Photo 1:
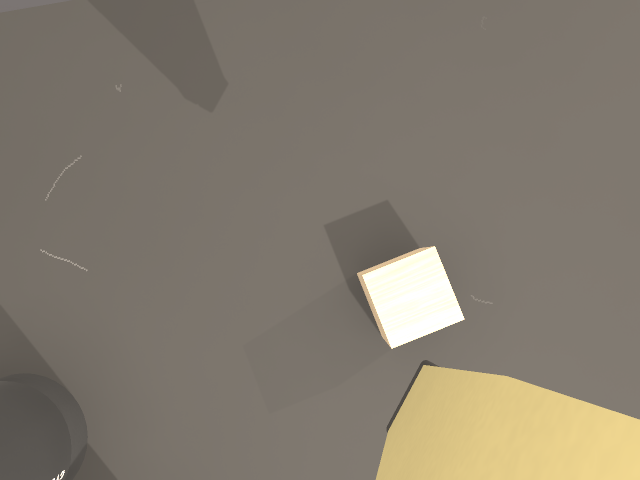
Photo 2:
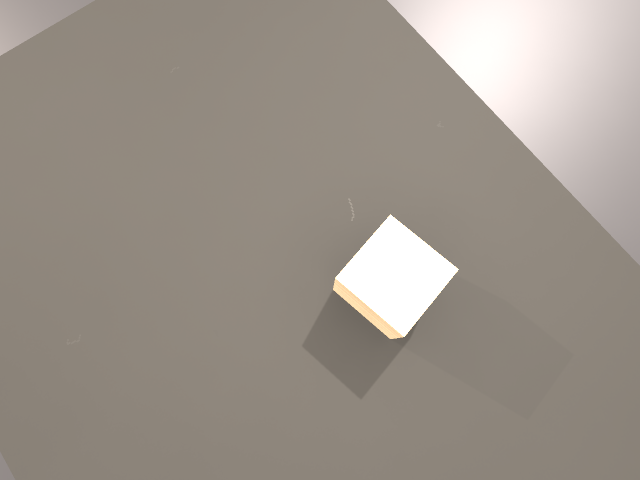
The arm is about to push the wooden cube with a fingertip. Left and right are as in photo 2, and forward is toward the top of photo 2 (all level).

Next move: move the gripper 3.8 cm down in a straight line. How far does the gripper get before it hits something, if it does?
All the way
